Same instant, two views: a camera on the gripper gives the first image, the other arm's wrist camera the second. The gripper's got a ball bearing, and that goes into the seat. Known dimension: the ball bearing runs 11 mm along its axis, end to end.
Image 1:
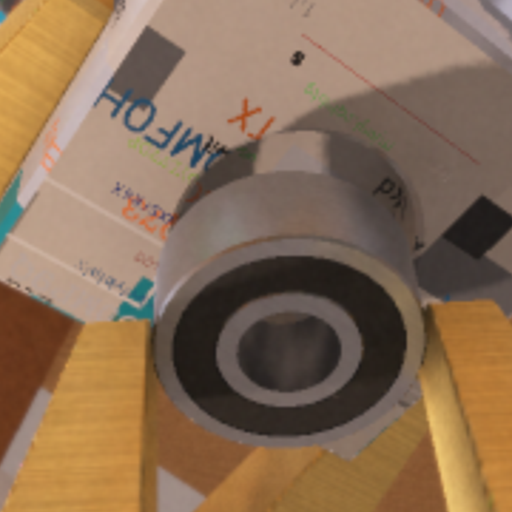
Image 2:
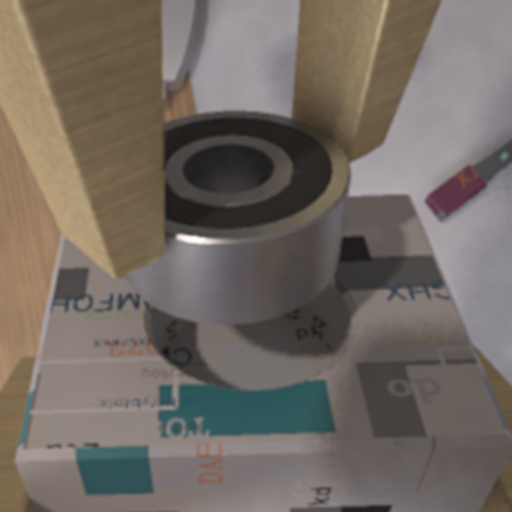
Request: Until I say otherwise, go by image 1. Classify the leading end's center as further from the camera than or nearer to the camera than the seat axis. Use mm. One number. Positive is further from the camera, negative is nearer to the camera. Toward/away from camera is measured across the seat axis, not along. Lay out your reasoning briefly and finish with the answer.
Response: Image 1: leading end at (283, 285), seat at (296, 247)
Image 2: leading end at (229, 250), seat at (250, 312)
Let g be the gap along the axis, d the offset away from image 1's camera, and s the offset to the right in image 1
s ≈ -1.9 mm
In image 1 it looks 3.7 mm out along the axis: 0.56 g + 0.83 d + 0.01 s = 3.7
In image 2 it looks 7.6 mm out along the axis: 0.76 g - 0.41 d + 0.5 s = 7.6
Solving: g = 10.0 mm, d = -2.3 mm
Final answer: -2.3
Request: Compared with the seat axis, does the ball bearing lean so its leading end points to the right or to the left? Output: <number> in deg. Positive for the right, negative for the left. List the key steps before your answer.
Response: Leading end at (283, 285)
10 mm back along its center line: (288, 346)
If it were straight, that would be at (291, 344)
The difference has a component of 3.2 px to the left
At about 10.2 px/mm, that's 3.2 / 10.2 = 0.3 mm
Its back end leans asin(0.3 / 10) = 2° that way, so its leading end points to the right
Final answer: 2
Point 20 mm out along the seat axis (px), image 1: (312, 359)
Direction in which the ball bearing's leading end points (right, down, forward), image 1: [0.00, -0.71, 0.70]
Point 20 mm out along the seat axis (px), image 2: (255, 175)
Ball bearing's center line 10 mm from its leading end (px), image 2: (228, 176)
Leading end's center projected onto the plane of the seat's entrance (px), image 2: (228, 312)
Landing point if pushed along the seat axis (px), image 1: (277, 233)
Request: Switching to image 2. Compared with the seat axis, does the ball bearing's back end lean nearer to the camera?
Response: Yes
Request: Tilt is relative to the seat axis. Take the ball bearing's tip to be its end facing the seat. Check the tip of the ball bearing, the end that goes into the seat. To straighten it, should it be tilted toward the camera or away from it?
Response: Toward the camera
